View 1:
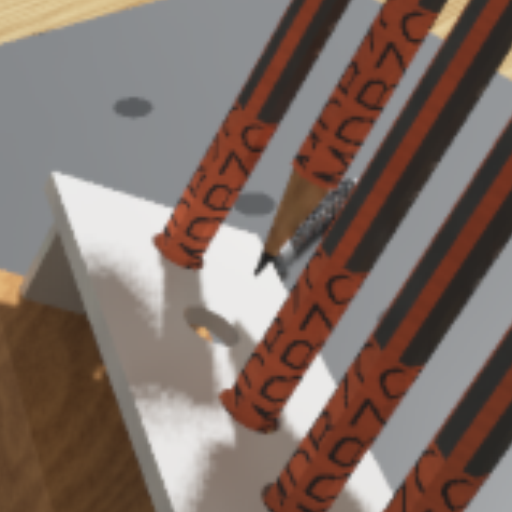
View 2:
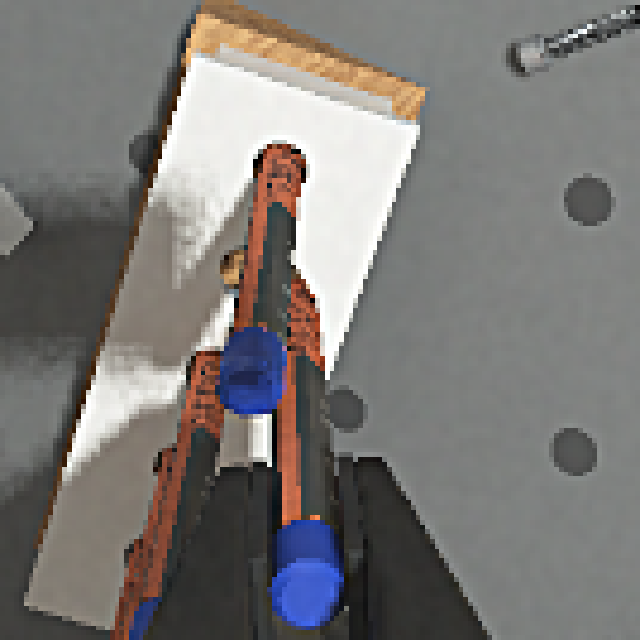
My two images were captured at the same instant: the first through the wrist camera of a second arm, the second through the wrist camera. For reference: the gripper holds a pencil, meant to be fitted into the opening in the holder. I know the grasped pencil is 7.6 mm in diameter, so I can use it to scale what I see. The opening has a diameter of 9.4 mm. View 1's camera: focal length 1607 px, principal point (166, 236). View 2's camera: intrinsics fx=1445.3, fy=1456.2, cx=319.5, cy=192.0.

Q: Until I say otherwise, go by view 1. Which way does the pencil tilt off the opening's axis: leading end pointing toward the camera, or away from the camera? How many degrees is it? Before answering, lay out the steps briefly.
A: If it were straight, the pencil would be seen about 66° from end-on
It's seen about 71° from end-on
Its tail end leans 71 - 66 = 5° away from the camera, so its leading end points toward the camera
=> toward, 5°

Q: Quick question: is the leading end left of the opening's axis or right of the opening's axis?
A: right

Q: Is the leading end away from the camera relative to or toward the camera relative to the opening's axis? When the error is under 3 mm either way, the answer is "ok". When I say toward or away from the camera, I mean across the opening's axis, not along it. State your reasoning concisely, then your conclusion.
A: View 1: leading end at (255, 275), opening at (211, 325)
View 2: leading end at (291, 264), opening at (245, 273)
Let g be the gap along the axis, d the offset away from view 1's camera, and s the offset to the right in view 1
s ≈ 1.8 mm
In view 1 it looks 9.9 mm out along the axis: 0.9 g + 0.44 d = 9.9
In view 2 it looks -2.8 mm out along the axis: 0.38 g - 0.7 d + 0.6 s = -2.8
Solving: g = 6.6 mm, d = 9.1 mm
=> away

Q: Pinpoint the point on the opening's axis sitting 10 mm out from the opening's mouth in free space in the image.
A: (243, 272)

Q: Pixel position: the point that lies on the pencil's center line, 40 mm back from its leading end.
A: (389, 47)

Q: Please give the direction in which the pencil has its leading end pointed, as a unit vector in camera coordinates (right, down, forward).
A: [-0.46, 0.82, 0.34]

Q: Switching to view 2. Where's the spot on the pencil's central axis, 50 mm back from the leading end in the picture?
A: (297, 384)

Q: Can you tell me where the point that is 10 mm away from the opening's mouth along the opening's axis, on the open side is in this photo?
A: (241, 296)

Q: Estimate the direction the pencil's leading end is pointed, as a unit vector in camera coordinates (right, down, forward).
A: [-0.04, -0.27, 0.96]

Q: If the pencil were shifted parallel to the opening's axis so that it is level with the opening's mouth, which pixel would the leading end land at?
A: (292, 250)

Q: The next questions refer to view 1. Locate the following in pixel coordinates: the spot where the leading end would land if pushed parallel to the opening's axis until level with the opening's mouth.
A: (235, 309)
